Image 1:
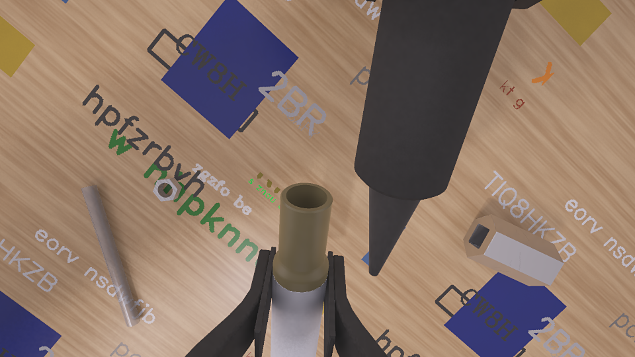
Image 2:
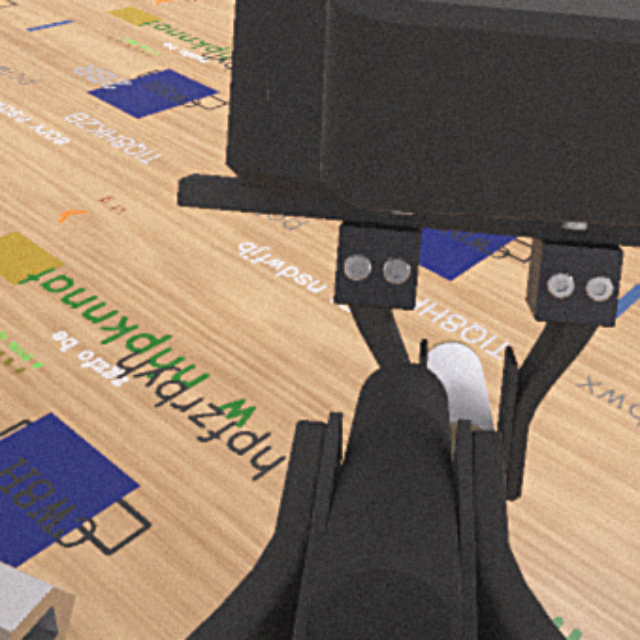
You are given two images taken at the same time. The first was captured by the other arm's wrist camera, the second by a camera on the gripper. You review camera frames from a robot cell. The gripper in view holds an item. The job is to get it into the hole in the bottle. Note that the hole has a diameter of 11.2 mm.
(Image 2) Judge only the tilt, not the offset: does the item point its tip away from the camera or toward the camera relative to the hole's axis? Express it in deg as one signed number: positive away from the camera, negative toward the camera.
0

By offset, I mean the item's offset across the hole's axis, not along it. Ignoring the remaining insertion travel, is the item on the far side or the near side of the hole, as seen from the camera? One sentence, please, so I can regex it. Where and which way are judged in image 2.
It is on the near side.

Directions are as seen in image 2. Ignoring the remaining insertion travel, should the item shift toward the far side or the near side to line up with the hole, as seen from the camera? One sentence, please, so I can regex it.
It should shift toward the far side.

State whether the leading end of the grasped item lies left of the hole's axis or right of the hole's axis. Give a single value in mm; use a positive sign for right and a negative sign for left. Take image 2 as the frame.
-9.5

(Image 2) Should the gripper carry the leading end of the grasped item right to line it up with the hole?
yes
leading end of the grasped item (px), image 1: (373, 272)
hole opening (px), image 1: (306, 196)
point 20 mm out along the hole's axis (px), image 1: (312, 127)
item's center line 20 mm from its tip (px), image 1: (397, 180)
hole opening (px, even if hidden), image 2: (465, 521)
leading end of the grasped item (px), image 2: (406, 364)
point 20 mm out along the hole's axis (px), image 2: (470, 578)
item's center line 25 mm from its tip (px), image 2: (402, 413)
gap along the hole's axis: 5.1 mm
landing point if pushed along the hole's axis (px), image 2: (407, 356)
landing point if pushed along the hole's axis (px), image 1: (368, 291)

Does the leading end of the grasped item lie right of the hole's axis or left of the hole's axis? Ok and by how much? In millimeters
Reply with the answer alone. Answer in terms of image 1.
right, 16.9 mm

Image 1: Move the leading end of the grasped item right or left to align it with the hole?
left

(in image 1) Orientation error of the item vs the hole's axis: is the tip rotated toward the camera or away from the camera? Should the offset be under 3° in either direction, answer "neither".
neither

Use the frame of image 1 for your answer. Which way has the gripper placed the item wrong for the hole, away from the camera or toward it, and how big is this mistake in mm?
Toward the camera, 28.5 mm.

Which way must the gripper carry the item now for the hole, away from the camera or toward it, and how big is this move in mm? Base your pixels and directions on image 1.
Away from the camera, 28.5 mm.
